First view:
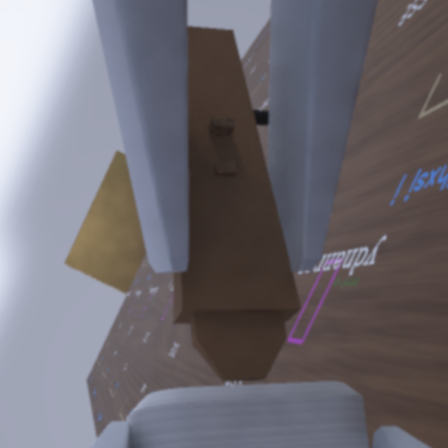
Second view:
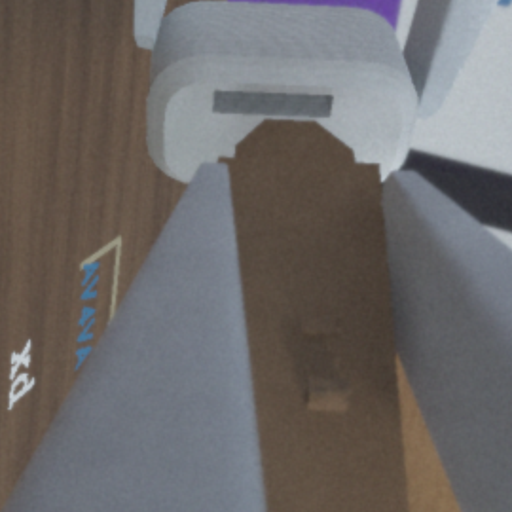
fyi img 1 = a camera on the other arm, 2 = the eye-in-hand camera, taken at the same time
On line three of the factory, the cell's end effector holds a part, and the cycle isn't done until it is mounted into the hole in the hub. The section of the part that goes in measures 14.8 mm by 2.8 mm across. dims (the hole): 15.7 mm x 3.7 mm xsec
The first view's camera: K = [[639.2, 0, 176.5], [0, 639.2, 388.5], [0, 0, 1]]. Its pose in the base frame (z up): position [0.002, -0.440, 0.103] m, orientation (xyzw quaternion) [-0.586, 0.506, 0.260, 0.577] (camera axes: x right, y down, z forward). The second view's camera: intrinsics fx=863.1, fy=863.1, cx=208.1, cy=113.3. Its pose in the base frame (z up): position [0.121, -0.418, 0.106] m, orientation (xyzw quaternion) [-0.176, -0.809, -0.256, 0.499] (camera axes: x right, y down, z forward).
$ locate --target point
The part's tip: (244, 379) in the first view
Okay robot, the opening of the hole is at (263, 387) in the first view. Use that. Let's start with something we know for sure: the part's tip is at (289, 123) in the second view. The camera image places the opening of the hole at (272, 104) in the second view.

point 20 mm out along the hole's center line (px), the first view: (250, 263)
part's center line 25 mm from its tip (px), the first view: (227, 233)
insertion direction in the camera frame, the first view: [0.08, 0.98, -0.16]
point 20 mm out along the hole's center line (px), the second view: (283, 207)
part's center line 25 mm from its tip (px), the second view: (306, 271)
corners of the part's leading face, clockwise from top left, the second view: (264, 118), (315, 120), (314, 128), (264, 125)
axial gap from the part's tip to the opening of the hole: 1.6 mm
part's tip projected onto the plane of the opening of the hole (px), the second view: (288, 116)
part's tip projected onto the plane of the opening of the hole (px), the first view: (245, 390)

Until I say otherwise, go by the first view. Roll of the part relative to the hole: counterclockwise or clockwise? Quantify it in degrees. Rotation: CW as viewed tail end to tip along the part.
0.0°

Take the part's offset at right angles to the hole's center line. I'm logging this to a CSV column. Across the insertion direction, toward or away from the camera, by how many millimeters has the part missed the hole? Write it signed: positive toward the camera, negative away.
-0.9

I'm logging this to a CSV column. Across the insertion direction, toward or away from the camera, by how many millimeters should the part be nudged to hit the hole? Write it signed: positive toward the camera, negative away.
0.9

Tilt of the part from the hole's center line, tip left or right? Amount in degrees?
1.2° right

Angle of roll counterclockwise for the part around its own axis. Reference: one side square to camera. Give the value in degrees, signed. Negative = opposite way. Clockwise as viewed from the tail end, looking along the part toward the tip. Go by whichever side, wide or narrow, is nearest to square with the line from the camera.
+19.4

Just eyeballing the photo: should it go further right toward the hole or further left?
It should go further right.

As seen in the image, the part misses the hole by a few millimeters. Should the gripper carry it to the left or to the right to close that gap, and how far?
To the right, 2.8 mm

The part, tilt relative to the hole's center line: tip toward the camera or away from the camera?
toward

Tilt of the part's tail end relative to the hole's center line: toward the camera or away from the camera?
away
